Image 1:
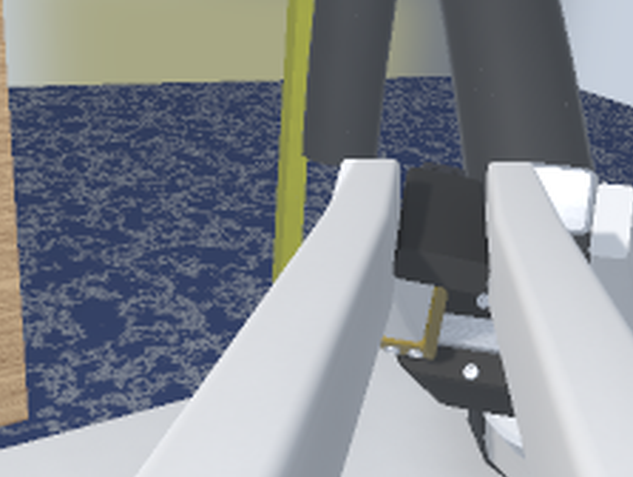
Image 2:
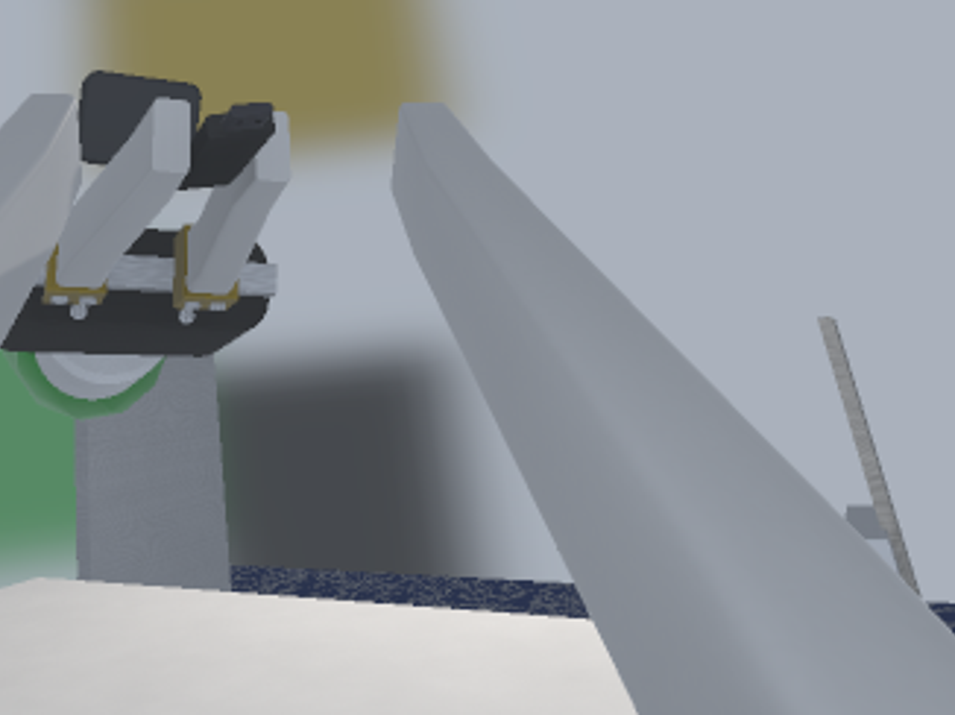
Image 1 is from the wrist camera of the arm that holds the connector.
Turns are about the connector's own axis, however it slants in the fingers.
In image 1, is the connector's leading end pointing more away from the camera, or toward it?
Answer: Away
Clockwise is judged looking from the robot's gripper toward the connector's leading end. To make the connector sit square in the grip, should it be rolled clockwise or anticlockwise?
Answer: Anticlockwise
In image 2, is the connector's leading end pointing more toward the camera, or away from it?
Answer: Toward
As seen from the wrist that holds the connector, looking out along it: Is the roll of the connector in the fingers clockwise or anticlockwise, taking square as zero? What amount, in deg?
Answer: Clockwise, 11.3 degrees
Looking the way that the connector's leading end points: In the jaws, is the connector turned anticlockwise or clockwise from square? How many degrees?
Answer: Clockwise, 11.3 degrees
